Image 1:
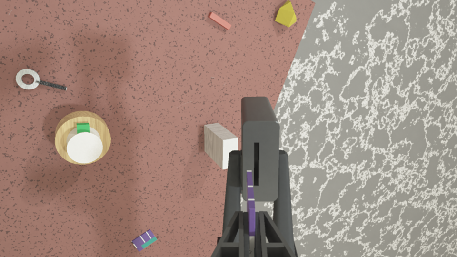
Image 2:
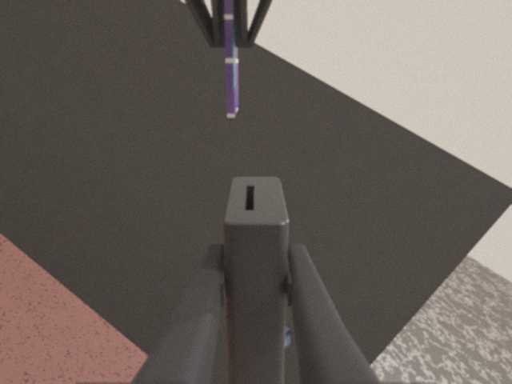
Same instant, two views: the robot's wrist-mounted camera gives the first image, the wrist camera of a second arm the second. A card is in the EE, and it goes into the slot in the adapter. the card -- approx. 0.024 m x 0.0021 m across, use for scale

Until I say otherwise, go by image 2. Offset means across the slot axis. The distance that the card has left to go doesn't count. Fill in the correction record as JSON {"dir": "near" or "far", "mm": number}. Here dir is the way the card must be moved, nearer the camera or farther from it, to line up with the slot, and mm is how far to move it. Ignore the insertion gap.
{"dir": "far", "mm": 2.2}

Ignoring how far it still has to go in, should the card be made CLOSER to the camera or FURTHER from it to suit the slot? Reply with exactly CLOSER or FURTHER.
FURTHER

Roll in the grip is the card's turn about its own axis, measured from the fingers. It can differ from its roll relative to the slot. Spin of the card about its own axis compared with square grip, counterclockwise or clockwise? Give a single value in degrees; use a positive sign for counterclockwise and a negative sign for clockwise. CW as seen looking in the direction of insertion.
0

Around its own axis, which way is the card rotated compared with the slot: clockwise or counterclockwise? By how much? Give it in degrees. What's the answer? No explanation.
0°

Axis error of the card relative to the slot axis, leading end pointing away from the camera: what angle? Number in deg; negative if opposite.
0

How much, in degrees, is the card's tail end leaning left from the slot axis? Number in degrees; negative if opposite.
0
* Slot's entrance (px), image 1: (256, 164)
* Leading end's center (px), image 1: (249, 195)
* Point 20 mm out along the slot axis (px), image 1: (258, 181)
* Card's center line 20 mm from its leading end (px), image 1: (250, 220)
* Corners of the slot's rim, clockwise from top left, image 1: (254, 142), (259, 142), (258, 185), (253, 185)
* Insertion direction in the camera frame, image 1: [0.03, -0.29, 0.96]
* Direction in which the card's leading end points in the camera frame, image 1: [0.03, -0.29, 0.96]
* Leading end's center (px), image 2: (233, 112)
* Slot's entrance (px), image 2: (249, 196)
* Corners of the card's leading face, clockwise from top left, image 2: (232, 107), (238, 107), (234, 117), (227, 117)
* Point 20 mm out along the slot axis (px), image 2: (249, 138)
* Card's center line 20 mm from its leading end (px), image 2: (232, 42)
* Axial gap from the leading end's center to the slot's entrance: 28.8 mm
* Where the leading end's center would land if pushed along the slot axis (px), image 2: (235, 199)
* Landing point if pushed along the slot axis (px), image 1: (247, 168)
